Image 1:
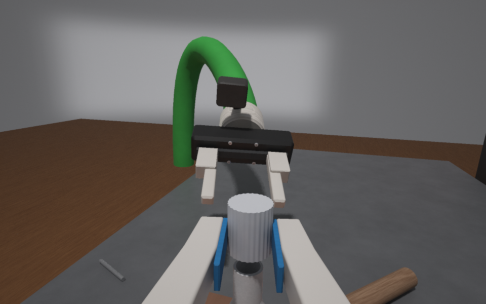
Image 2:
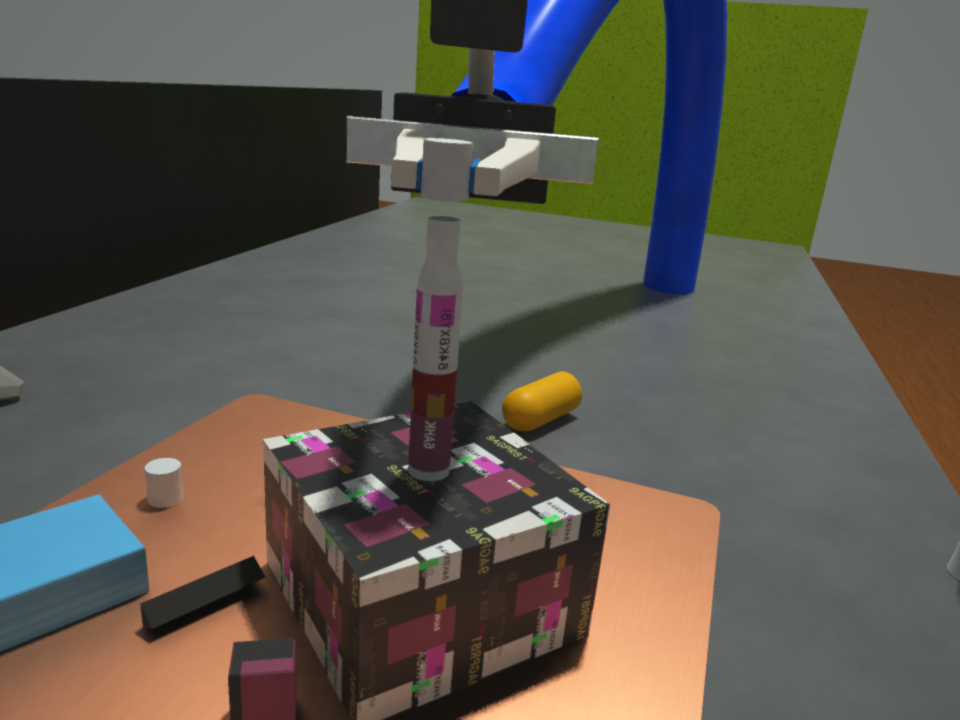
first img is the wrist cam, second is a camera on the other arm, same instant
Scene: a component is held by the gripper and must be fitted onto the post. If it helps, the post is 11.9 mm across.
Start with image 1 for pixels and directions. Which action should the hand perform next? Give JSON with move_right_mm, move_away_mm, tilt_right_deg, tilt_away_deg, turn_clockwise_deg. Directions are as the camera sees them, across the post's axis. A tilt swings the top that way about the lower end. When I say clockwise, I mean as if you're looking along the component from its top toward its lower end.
{"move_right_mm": -0.3, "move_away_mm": 0.0, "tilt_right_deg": 0, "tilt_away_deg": 0, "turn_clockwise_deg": 0}
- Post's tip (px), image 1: (248,265)
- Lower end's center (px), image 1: (249,248)
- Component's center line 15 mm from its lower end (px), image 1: (250,213)
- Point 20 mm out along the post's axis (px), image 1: (249,219)
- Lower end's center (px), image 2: (444,197)
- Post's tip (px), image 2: (444,218)
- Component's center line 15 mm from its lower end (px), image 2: (447,154)
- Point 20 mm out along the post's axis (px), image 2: (447,161)
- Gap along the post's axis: 7.5 mm
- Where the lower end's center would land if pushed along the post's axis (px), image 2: (443,218)
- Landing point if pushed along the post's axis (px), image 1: (249,265)

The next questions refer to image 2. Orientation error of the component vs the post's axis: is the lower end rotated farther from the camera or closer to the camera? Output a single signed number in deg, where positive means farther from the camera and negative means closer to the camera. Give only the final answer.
-0.2

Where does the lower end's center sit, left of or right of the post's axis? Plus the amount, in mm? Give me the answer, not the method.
Left, 0.3 mm
